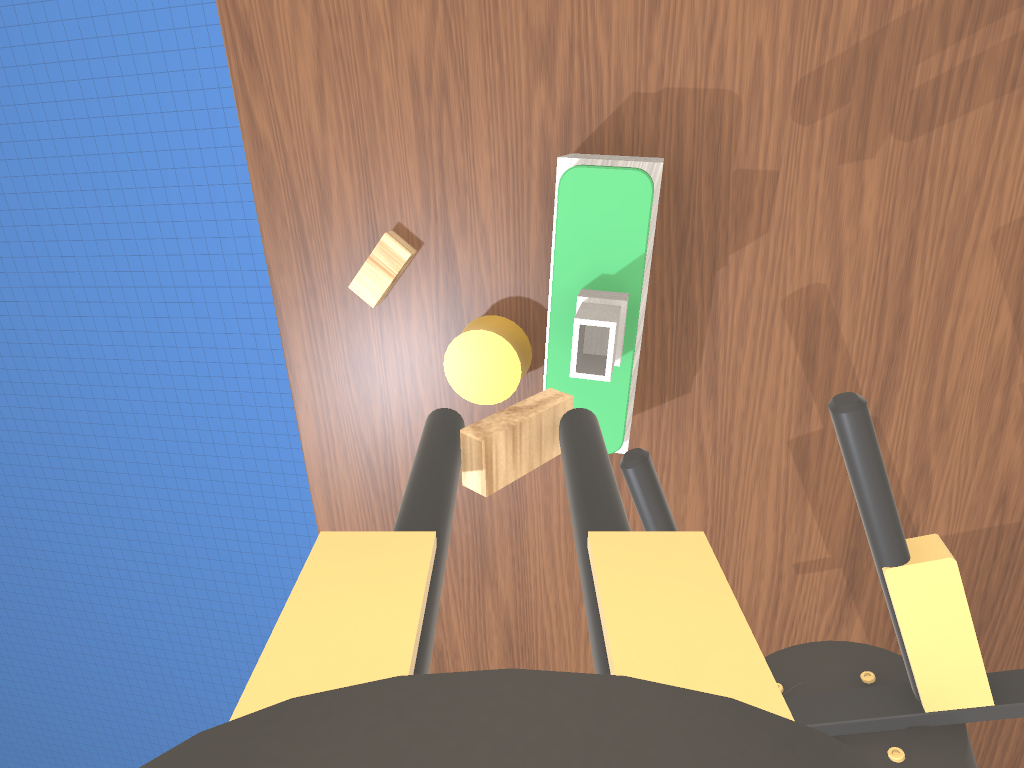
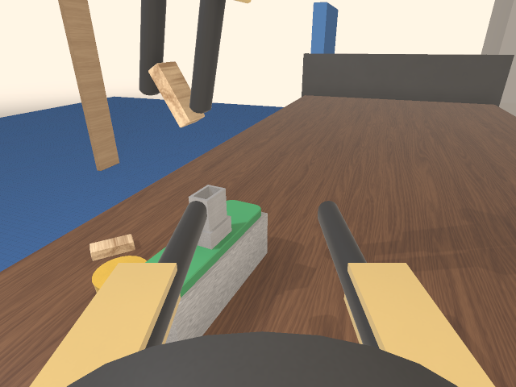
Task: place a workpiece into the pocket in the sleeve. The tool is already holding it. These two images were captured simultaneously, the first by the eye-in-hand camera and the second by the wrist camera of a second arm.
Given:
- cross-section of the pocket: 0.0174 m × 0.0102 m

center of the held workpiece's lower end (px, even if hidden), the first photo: [562, 416]
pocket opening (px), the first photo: [592, 350]
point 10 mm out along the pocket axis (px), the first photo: [589, 360]
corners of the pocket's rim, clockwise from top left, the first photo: [579, 324], [609, 327], [605, 375], [575, 372]
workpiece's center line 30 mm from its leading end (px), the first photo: [486, 456]
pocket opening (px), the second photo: [207, 192]
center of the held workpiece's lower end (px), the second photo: [193, 122]
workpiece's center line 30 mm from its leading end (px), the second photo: [166, 73]
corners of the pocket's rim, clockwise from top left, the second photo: [192, 196], [208, 186], [221, 188], [206, 199]
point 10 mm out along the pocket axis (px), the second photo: [206, 178]
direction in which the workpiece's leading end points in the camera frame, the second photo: [0.46, 0.87, 0.19]
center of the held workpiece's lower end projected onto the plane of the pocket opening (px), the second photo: [199, 194]
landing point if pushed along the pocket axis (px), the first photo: [582, 361]

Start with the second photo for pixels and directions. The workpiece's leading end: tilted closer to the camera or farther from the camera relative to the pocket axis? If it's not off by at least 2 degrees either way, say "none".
closer

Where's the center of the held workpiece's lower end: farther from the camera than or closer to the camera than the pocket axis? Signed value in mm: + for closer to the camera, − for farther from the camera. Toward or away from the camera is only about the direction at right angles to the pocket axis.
1.6

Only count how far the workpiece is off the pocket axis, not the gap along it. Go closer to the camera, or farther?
Farther.

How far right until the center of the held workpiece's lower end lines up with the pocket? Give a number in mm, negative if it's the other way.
5.0

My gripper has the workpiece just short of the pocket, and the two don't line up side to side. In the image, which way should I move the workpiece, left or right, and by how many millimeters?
Right, 5.0 mm

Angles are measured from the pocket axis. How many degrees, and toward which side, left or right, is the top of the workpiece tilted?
25 degrees, left
